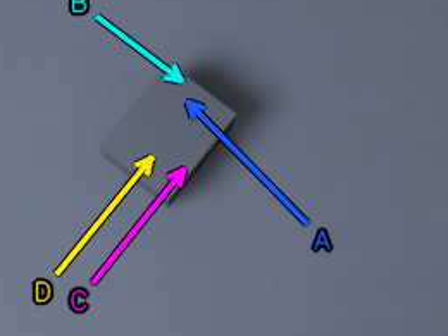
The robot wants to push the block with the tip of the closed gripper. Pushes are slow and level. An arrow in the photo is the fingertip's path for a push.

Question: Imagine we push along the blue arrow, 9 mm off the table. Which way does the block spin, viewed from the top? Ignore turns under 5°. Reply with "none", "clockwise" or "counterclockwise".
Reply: counterclockwise
